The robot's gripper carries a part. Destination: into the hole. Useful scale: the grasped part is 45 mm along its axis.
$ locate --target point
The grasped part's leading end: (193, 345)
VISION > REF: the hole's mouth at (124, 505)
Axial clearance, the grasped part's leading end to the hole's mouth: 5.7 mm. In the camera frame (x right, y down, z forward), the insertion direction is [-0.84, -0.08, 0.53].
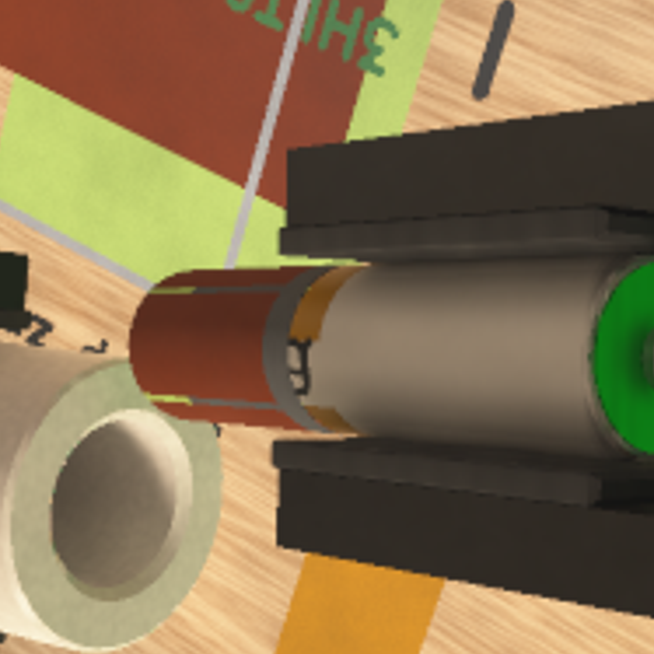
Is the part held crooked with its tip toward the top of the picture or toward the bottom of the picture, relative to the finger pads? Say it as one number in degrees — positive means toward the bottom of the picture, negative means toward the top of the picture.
0

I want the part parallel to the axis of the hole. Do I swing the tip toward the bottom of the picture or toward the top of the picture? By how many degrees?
1 degree up

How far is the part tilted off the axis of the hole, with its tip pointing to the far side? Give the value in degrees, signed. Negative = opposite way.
16

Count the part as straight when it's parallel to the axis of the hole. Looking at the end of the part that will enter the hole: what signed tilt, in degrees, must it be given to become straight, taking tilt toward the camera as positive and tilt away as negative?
16°

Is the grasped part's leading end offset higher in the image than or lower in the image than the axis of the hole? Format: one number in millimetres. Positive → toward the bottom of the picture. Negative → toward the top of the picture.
-11.9

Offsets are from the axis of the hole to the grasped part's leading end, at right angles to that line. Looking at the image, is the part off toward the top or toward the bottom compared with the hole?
It's off toward the top of the image.
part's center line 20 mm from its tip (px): (367, 350)
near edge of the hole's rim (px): (60, 499)
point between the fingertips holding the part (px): (385, 350)
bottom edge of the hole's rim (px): (110, 589)
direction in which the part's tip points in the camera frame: [-0.68, -0.01, 0.74]
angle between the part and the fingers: 0 degrees
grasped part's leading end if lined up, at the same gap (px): (183, 516)
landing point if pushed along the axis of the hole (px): (134, 338)
